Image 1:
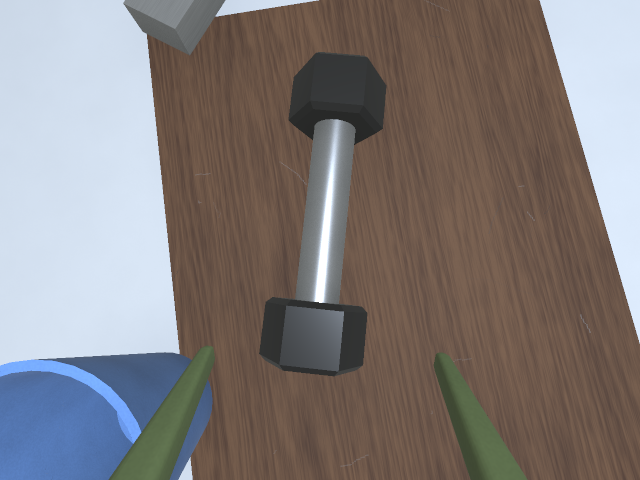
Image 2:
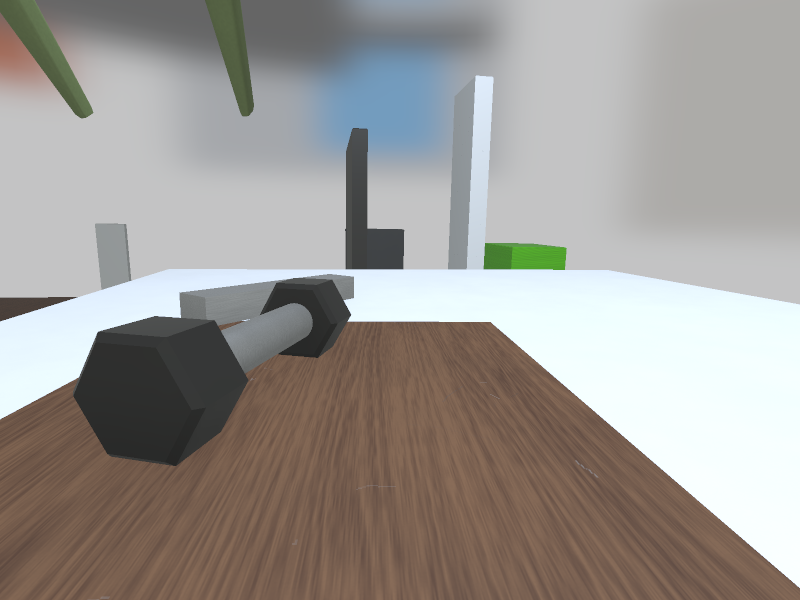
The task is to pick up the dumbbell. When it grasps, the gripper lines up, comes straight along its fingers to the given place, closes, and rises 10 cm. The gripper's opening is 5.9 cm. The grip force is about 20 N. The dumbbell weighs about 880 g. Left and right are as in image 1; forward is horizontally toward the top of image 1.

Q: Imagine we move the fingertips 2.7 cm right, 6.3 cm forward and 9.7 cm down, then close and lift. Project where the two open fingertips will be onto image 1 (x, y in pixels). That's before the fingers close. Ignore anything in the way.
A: (319, 209) and (426, 211)

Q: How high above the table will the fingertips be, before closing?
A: 2.7 cm

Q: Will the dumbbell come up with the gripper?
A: No

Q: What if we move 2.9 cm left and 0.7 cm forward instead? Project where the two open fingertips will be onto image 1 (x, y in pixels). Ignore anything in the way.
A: (108, 326) and (324, 332)

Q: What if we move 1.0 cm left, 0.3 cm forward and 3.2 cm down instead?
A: (212, 331) and (377, 336)

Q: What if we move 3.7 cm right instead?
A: (351, 353) and (574, 360)

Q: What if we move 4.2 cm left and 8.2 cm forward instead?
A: (88, 73) and (281, 76)

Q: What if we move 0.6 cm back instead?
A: (213, 376) and (435, 382)

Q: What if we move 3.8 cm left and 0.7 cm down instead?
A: (88, 349) and (292, 355)
